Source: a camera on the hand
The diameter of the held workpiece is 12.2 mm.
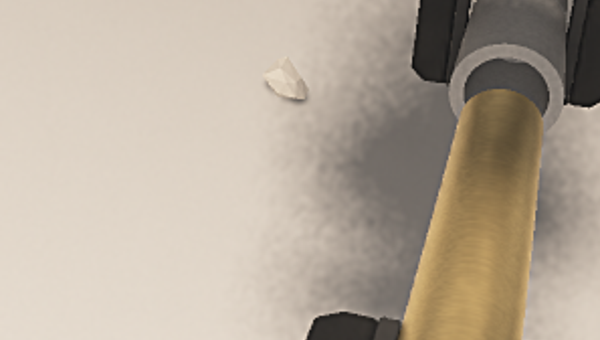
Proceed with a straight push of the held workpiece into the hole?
Yes. It's lined up and straight, so push it straight in.
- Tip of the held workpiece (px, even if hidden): (501, 121)
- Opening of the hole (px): (506, 96)
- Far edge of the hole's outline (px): (500, 132)
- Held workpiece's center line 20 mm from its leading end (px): (487, 203)
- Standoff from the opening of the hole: 7.2 mm
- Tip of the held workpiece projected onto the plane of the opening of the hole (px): (505, 97)
